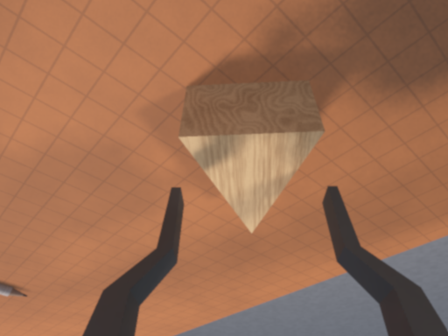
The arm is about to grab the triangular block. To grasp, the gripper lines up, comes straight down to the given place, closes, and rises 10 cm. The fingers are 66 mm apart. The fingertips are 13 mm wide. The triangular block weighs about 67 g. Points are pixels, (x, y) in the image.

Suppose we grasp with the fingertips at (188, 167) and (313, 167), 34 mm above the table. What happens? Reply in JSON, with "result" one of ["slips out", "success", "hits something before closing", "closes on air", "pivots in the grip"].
{"result": "success"}
